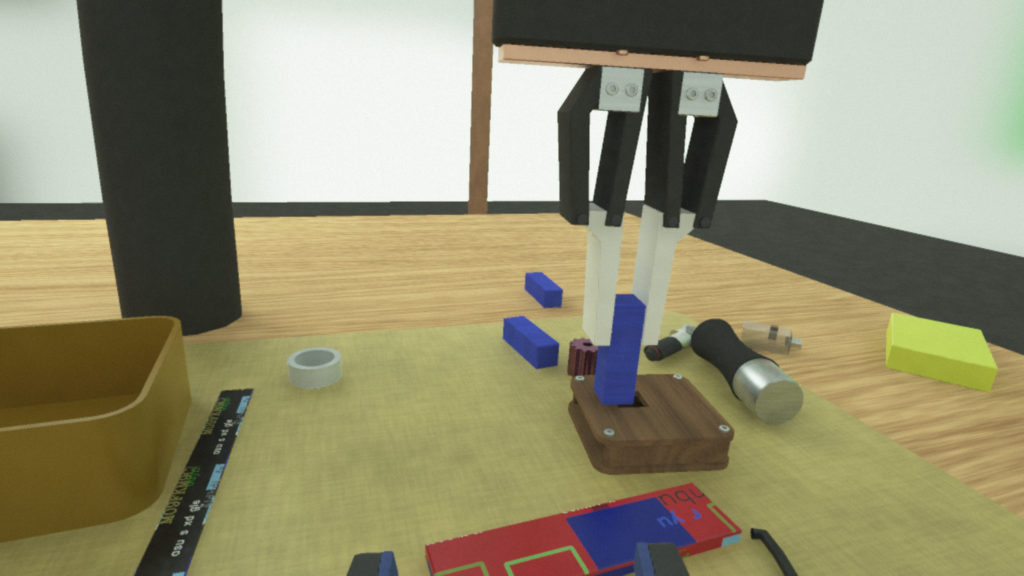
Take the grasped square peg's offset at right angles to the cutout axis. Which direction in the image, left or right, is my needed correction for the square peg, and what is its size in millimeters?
Right, 8 mm
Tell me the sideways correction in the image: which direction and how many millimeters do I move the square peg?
Right, 8 mm
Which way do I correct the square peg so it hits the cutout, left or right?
right
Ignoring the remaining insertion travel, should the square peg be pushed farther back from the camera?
Yes.
